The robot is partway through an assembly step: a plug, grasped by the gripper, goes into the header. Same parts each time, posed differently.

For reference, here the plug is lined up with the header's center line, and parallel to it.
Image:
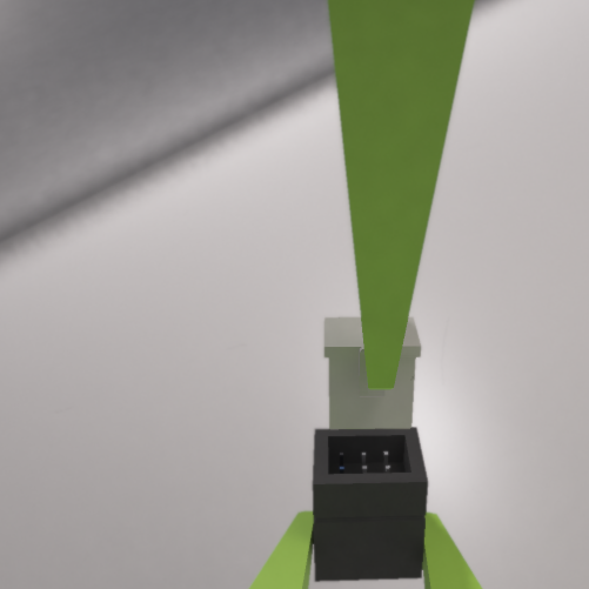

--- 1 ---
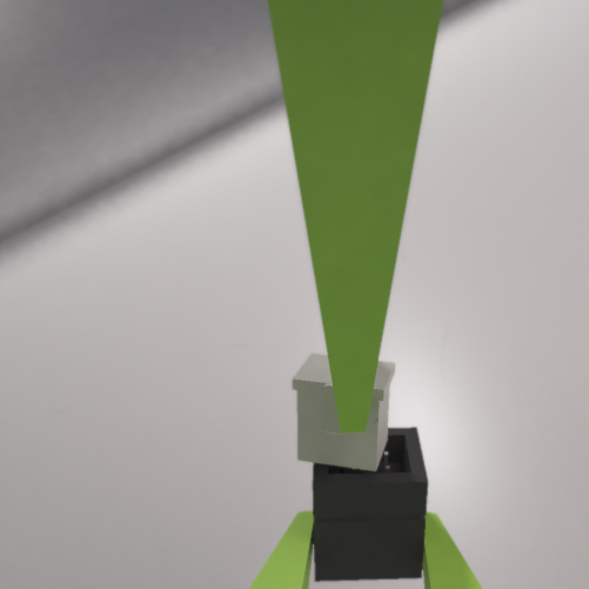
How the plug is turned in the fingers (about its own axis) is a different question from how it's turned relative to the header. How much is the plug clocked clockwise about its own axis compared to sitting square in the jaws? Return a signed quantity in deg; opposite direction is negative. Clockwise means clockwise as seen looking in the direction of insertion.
15
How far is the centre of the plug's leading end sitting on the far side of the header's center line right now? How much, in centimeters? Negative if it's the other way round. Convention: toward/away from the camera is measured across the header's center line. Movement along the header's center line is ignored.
-0.06
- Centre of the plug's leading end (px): (343, 450)
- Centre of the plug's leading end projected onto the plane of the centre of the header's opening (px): (343, 455)

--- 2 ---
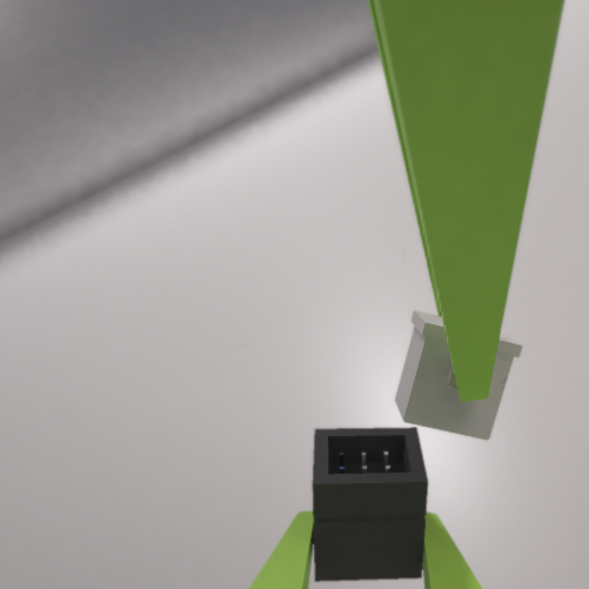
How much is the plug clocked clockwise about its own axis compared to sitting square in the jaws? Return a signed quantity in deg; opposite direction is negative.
5
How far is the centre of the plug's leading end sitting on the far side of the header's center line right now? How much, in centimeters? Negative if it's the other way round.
-0.78
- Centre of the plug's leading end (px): (439, 420)
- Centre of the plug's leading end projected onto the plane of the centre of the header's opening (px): (434, 484)

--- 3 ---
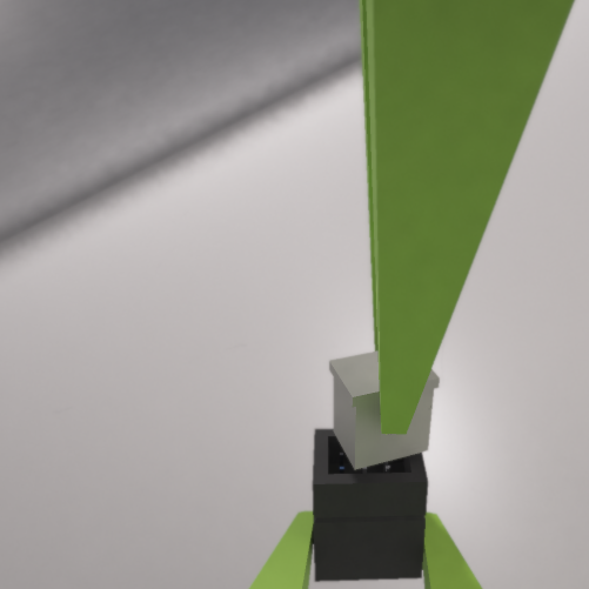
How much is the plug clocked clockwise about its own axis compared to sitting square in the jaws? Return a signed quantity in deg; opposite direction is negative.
-19
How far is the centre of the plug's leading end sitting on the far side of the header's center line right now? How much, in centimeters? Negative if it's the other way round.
0.02
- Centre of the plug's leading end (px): (380, 442)
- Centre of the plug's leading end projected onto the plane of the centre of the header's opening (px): (379, 453)

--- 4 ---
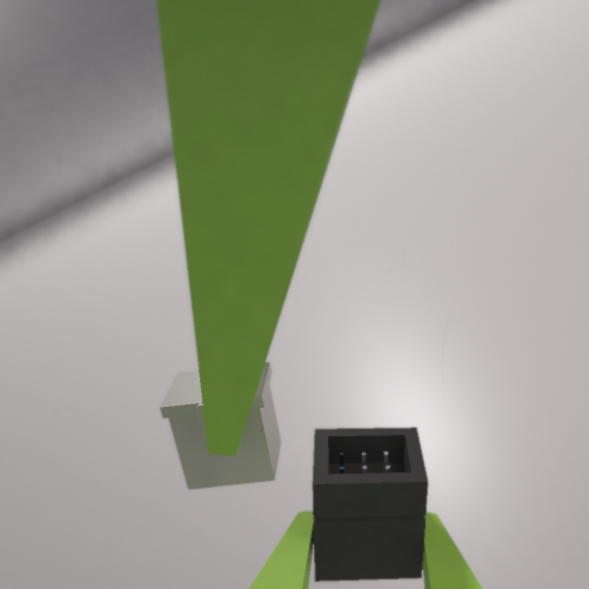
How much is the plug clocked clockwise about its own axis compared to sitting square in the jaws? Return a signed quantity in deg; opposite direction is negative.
-2
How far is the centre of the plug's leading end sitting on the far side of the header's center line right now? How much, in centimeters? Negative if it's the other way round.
-0.64
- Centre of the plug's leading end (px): (237, 466)
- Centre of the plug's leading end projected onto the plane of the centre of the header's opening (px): (238, 482)

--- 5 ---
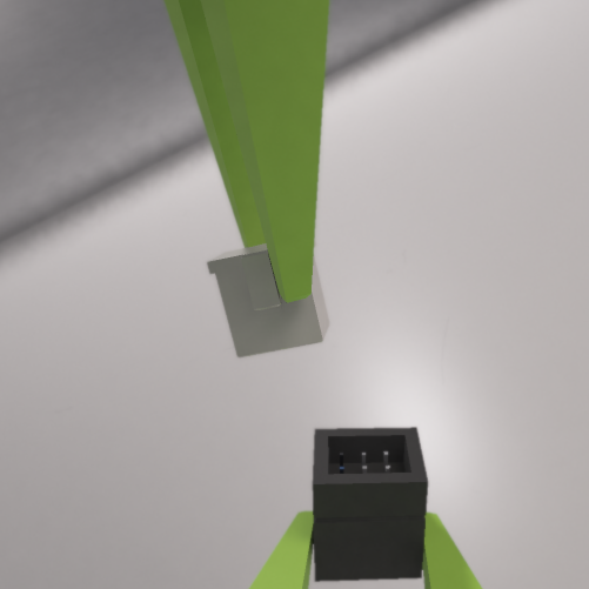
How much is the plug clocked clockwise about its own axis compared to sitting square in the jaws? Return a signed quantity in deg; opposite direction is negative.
25
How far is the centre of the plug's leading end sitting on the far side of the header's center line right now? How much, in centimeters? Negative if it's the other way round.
0.00
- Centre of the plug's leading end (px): (286, 341)
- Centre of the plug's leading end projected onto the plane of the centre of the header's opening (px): (290, 455)

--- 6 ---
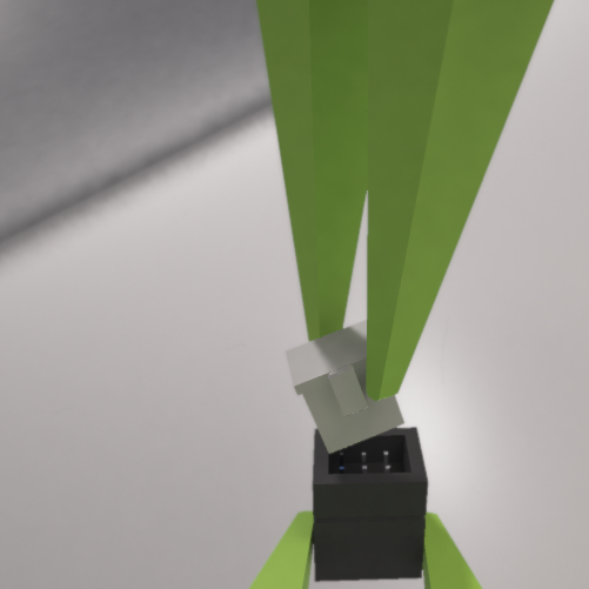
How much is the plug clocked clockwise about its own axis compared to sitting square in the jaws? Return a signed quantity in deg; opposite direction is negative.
24
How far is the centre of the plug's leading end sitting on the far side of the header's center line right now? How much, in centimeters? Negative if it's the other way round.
0.07
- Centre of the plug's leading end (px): (360, 421)
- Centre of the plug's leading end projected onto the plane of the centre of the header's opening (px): (360, 451)

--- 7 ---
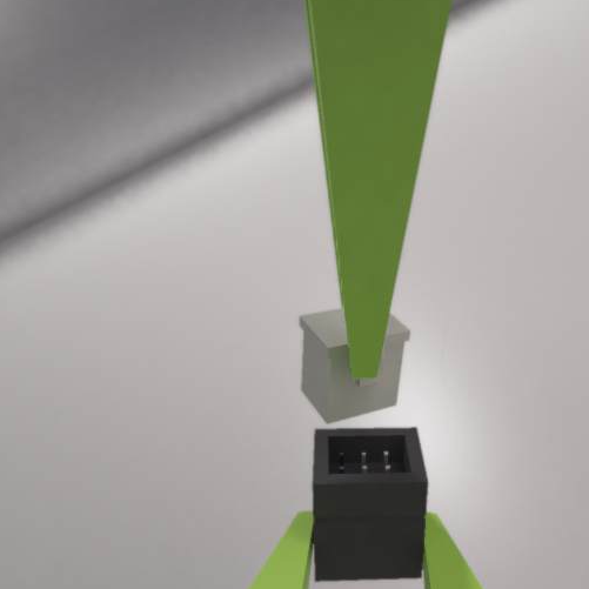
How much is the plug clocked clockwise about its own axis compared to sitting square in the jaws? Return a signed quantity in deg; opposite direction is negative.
-23
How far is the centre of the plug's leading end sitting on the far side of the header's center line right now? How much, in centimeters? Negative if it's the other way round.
0.44
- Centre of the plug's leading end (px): (348, 399)
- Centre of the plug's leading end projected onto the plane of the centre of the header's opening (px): (348, 439)
